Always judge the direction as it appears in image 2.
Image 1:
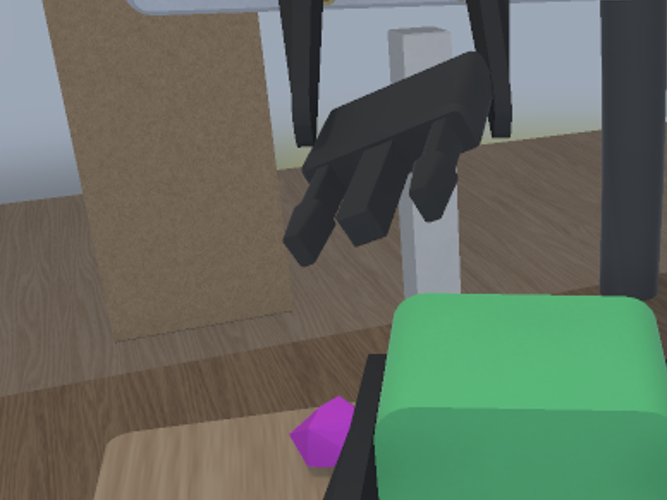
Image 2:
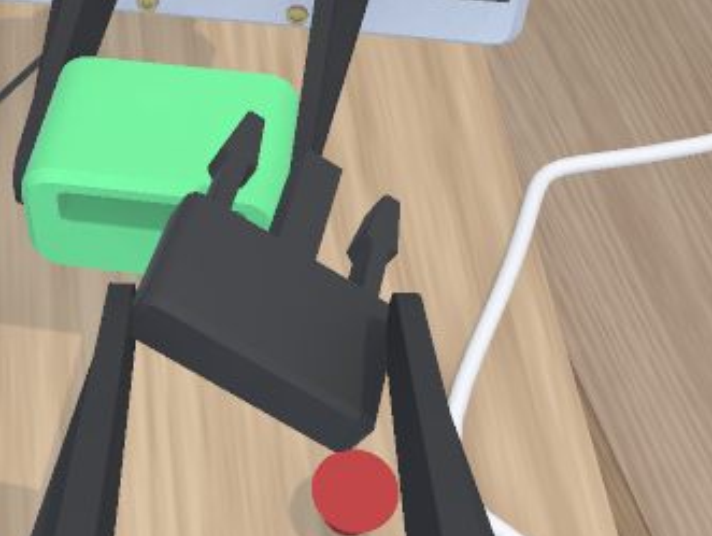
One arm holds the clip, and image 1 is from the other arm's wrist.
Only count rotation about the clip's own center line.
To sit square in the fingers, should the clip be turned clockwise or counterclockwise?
Counterclockwise
